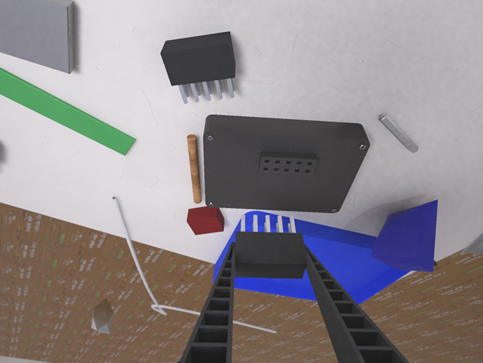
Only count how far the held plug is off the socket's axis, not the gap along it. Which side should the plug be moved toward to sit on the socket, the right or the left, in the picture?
right
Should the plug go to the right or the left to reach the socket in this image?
The right
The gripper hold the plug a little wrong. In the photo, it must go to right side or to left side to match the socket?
Right side
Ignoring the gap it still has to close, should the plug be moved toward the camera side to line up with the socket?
Yes
